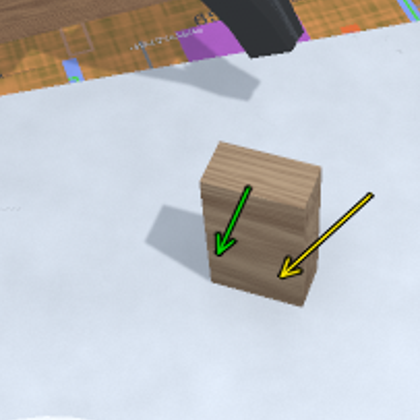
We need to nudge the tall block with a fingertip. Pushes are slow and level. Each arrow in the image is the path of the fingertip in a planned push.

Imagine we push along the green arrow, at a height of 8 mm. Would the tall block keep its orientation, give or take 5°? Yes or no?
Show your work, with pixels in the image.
The push goes from (248, 188) to (218, 252).
In the image, it goes mostly down.
The center of mass is at (262, 228). Projected to the push's height, it's at (264, 264).
The push's line passes left of the center of mass.
Pushing down, left of the center of mass, turns it counterclockwise.
Answer: No
